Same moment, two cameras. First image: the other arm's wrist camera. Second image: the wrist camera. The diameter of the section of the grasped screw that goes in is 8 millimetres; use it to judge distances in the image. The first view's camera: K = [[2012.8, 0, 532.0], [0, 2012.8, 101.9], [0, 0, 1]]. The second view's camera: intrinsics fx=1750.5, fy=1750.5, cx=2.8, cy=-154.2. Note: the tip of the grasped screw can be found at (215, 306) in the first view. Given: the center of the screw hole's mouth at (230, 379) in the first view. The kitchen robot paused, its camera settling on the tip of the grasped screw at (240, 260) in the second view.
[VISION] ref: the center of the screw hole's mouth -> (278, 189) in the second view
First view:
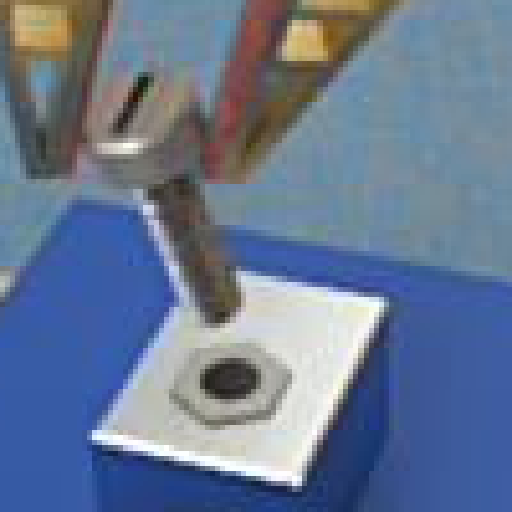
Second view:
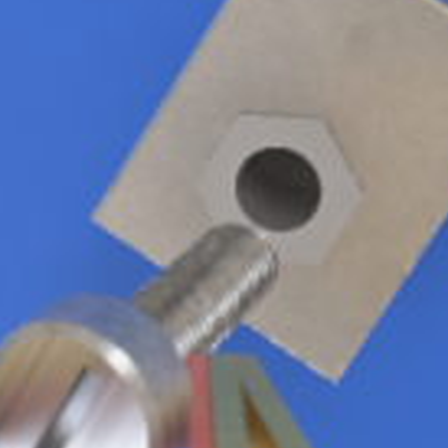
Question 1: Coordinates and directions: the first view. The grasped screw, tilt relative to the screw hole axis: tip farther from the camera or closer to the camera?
farther
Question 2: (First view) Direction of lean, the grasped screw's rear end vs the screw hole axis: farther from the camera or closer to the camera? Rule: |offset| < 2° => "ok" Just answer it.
closer
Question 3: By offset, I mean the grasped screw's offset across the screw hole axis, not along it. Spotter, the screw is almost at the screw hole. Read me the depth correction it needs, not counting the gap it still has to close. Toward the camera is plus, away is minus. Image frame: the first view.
-3 mm
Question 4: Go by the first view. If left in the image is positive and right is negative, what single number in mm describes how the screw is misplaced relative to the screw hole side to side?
+2 mm
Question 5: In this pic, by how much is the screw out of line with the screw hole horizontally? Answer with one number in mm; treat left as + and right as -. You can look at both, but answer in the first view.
+2 mm
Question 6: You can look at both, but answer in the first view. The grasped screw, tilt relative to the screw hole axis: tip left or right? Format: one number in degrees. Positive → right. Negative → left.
13
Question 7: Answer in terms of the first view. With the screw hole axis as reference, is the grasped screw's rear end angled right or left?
left
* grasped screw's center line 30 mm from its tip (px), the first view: (150, 147)
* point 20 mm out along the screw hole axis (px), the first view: (224, 266)
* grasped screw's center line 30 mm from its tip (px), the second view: (105, 385)
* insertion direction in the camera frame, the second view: [0.24, -0.03, 0.97]
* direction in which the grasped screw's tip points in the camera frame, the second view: [0.47, -0.12, 0.88]
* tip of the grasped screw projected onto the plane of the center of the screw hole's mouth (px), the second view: (258, 219)
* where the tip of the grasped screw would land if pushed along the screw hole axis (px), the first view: (220, 397)
